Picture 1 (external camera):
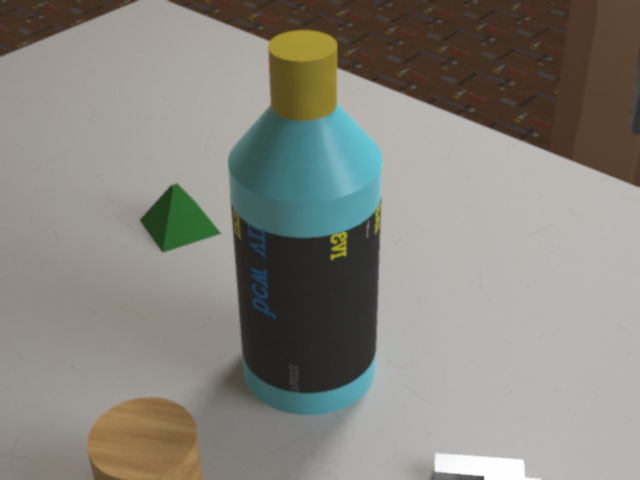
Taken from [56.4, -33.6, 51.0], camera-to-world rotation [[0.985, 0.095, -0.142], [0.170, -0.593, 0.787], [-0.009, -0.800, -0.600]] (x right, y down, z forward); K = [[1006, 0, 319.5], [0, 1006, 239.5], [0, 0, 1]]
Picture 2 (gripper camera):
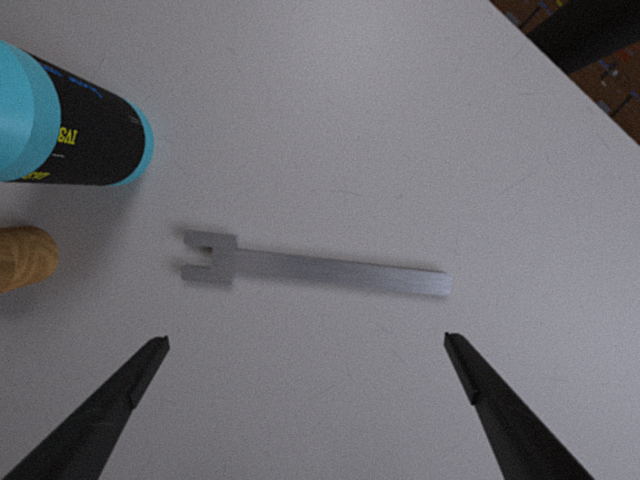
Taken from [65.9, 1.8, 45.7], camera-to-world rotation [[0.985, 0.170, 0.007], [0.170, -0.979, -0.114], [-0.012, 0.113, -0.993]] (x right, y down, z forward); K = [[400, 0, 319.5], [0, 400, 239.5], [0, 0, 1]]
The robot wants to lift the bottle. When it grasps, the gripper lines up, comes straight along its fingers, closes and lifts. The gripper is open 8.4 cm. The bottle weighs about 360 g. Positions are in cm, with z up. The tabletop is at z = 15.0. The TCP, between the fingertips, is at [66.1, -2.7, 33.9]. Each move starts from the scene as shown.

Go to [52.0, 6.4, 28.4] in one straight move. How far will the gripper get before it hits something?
About 13.3 cm

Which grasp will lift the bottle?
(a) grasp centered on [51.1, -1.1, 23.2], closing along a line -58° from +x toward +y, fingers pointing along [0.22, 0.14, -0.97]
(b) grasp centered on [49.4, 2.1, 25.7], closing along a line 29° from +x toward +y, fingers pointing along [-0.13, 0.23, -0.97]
(b)

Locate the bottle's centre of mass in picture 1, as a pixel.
[307, 253]

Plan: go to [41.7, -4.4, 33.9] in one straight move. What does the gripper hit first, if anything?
Nothing

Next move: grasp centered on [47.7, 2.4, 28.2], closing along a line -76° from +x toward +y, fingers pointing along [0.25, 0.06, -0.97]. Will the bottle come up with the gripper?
No.

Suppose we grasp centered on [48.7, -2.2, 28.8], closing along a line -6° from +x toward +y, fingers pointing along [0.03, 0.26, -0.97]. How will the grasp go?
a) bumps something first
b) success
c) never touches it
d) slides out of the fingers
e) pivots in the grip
c

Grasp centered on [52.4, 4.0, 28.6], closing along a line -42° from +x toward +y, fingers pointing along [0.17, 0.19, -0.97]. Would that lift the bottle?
No.

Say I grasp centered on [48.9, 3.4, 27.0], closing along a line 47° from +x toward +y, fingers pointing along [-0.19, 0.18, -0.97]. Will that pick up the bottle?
Yes.
